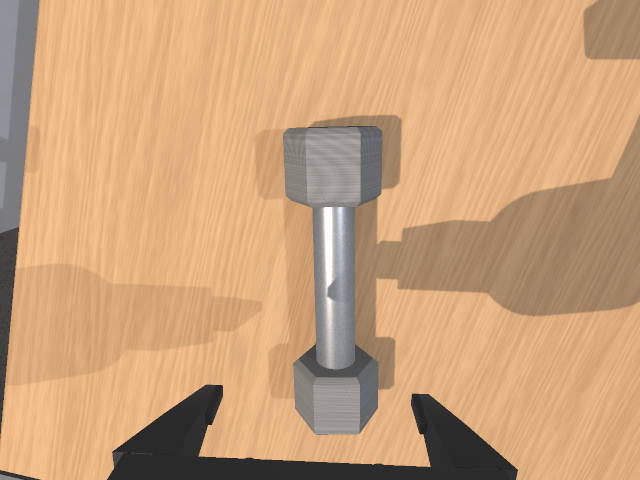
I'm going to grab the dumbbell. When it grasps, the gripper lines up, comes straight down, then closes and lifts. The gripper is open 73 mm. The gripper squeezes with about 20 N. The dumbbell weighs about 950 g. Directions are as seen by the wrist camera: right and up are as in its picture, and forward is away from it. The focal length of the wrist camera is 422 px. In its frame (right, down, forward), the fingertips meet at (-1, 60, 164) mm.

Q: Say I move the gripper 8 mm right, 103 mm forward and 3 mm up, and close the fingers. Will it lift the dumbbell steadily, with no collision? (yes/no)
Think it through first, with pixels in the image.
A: Open fingertips: (272, 327) and (387, 332)
Their height above the table: 15 mm
Way in: clear.
The fingers overlap it by 20 mm from their tips.
Width at the pads: 23 mm
Once gripped, the pads press on it head-on.
Weight: about 950 g
Center of mass: (334, 283), 35 mm horizontally from the middle of where it's gripped
That's more twist than the pads can resist.
Answer: no
